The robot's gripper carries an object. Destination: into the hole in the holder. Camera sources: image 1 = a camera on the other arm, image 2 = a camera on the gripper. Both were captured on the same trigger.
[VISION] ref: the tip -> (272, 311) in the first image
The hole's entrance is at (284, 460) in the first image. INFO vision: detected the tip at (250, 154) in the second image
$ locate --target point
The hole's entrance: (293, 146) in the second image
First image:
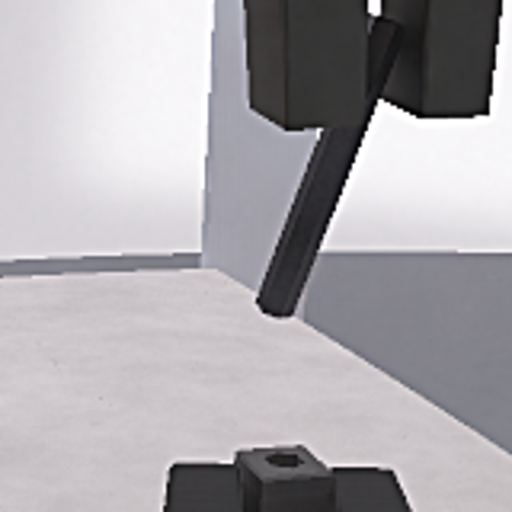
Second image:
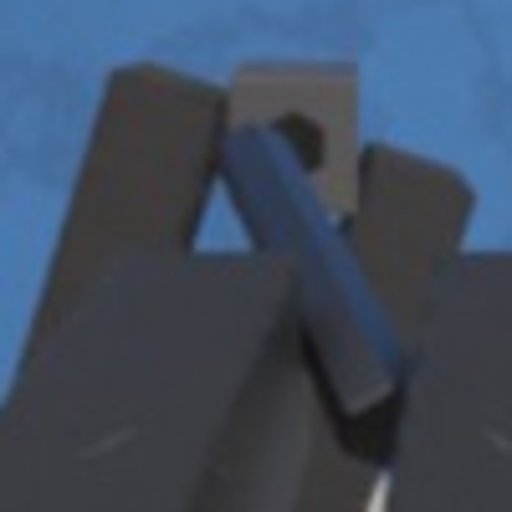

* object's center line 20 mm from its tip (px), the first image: (333, 155)
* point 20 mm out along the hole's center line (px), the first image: (294, 300)
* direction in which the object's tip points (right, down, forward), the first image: [-0.32, 0.79, 0.52]
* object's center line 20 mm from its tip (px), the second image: (316, 283)
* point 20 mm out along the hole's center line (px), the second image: (284, 179)
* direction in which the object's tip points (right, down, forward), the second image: [-0.33, -0.44, 0.84]
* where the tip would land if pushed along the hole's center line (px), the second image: (264, 127)
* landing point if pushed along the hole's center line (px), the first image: (264, 457)
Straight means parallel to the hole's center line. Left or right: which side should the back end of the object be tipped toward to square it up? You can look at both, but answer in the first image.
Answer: Left
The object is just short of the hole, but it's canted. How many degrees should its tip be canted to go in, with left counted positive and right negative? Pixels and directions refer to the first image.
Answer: -17°
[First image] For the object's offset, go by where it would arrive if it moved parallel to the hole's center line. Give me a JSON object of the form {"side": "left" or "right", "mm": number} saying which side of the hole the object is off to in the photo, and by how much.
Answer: {"side": "left", "mm": 2}
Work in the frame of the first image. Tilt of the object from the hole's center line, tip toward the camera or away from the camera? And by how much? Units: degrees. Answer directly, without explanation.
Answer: 8° away
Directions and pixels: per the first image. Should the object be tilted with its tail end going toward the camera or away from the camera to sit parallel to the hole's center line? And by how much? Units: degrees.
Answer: 8° away
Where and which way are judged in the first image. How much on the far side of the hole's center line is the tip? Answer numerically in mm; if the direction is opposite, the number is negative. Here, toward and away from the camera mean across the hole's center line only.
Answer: 0
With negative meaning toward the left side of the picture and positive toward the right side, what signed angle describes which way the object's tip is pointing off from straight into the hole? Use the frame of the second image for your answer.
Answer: -12°
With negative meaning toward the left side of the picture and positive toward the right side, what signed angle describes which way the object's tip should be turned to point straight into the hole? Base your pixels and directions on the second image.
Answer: +12°
